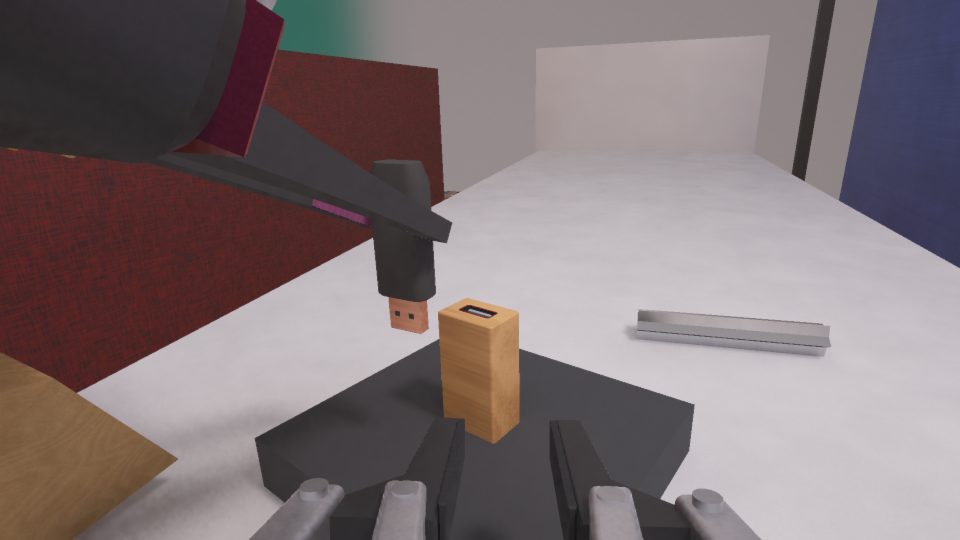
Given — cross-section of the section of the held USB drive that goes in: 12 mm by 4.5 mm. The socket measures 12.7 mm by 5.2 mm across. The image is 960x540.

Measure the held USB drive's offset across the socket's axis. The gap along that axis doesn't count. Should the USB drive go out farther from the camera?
Yes
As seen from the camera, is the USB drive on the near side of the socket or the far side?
near
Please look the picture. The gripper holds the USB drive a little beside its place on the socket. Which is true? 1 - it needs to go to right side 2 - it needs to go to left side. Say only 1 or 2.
1
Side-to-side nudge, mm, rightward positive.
23.1 mm
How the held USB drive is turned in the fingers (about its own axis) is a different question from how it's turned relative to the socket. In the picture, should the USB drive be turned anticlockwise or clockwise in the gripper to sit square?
clockwise
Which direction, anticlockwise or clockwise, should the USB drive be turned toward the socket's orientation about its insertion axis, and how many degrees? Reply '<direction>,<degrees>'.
clockwise,10
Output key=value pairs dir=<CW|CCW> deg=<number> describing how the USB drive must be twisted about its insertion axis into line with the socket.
dir=CW deg=10
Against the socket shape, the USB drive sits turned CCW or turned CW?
CCW
